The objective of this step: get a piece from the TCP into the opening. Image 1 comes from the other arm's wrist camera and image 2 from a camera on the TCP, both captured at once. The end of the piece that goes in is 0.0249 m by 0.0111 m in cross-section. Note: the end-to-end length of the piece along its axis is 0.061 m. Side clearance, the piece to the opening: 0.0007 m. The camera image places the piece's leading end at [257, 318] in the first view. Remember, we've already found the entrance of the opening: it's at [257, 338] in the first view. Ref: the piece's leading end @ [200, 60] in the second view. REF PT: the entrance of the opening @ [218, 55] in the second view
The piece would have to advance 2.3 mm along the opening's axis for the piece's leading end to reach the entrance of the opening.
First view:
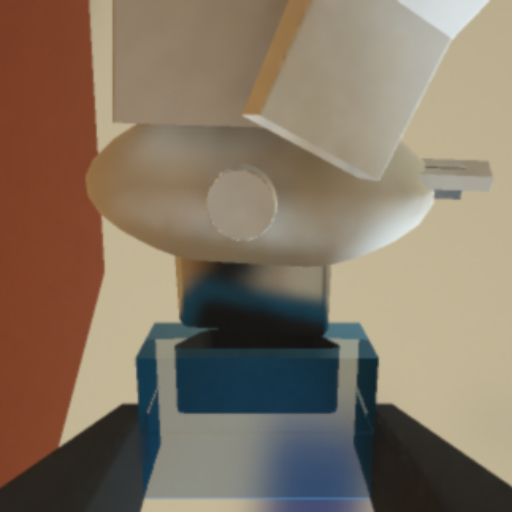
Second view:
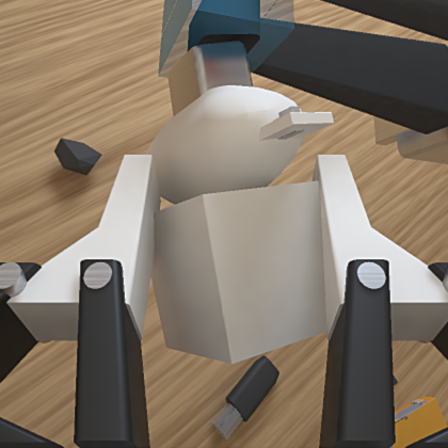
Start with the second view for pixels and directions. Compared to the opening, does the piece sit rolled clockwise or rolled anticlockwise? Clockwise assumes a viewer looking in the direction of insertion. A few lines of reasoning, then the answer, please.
Across its leading end, its midline runs from [179, 59] to [219, 61]
Matched to the opening, that would run from [178, 61] to [220, 59]
So it's rolled about 11° clockwise
Answer: Clockwise
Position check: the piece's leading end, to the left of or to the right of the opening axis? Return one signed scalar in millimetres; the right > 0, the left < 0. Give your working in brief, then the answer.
Leading end at [200, 60], opening at [218, 55]
Gap along the axis ≈ 2.3 mm
Pushed straight in, it lands at [200, 51]
Its miss has a component of 18.4 px to the left
Scale that way ≈ 4.13 px/mm
Offset = 18.4 / 4.13 = 4.5 mm
Answer: -4.5
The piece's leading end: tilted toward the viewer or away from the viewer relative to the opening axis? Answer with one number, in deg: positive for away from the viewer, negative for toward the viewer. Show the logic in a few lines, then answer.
If it were straight, the piece would be seen about 65° from end-on
It's seen about 69° from end-on
Its rear end leans 69 - 65 = 4° away from the viewer, so its leading end points toward the viewer
Answer: -4
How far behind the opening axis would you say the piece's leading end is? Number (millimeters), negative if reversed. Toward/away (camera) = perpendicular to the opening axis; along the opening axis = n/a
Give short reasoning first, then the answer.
The second view: leading end at [200, 60], opening at [218, 55]
The first view: leading end at [257, 318], opening at [257, 338]
Let g be the gap along the axis, d the offset away from the second view's camera, and s the offset to the right in the second view
s ≈ -4.5 mm
In the second view it looks 1.4 mm out along the axis: 0.9 g + 0.44 d + 0.01 s = 1.4
In the first view it looks 0.1 mm across the axis (right is positive): -0.96 d + 0.27 s = 0.1
Solving: g = 2.3 mm, d = -1.4 mm
Answer: -1.4
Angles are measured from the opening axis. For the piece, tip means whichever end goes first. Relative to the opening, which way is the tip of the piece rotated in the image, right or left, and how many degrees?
Left, 11 degrees
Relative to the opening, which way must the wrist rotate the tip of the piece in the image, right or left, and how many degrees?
Right, 11 degrees
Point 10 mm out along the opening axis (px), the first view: [257, 277]
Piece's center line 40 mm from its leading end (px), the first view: [255, 56]
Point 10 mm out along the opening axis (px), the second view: [217, 93]
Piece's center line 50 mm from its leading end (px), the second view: [235, 280]
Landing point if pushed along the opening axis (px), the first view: [257, 331]
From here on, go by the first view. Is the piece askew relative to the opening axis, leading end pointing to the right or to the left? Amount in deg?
Right, 1 degree
